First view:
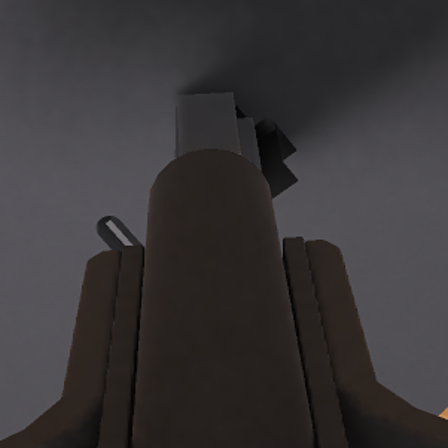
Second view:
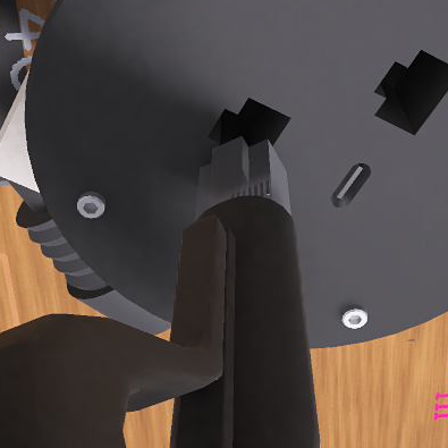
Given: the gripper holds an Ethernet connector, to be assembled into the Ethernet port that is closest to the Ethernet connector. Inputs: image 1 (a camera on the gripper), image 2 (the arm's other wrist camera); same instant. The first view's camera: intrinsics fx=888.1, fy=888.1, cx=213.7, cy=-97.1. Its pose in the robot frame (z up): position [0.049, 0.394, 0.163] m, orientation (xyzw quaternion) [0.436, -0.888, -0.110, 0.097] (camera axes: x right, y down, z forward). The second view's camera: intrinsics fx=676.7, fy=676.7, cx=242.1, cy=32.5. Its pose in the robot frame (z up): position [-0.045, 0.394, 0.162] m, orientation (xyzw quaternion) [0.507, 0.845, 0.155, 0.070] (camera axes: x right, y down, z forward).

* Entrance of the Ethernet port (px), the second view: (250,139)
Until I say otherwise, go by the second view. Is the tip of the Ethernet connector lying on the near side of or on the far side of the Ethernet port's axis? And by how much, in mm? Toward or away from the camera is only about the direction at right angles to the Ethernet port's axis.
Far side, 5.2 mm
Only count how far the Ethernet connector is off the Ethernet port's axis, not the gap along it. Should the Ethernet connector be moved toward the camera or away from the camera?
toward the camera
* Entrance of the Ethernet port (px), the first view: (243,161)
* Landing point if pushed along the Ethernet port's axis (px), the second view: (243,168)
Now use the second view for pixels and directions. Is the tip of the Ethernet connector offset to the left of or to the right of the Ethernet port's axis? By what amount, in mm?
Left, 1.1 mm
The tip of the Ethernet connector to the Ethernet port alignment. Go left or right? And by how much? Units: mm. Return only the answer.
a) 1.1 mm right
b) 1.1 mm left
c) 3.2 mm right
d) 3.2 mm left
a
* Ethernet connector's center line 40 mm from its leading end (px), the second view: (244,399)
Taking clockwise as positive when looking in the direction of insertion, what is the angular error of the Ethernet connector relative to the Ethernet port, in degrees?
35°
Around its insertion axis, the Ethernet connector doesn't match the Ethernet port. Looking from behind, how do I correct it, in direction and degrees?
Counter-clockwise by 35°
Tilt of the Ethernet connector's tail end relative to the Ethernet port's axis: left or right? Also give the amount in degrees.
0 deg
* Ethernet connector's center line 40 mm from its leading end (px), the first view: (220,399)
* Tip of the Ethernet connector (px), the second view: (243,168)
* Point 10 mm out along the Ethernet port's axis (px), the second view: (251,178)
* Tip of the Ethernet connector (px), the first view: (206,138)
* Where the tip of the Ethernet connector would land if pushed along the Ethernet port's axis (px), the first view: (206,137)
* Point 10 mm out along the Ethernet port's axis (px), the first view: (249,208)
